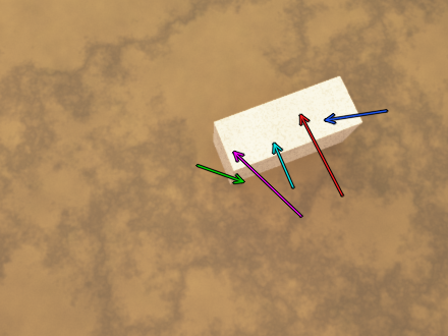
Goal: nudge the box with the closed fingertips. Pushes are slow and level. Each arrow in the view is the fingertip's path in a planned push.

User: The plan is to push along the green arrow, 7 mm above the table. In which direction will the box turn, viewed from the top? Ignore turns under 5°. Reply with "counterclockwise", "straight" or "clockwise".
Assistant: counterclockwise
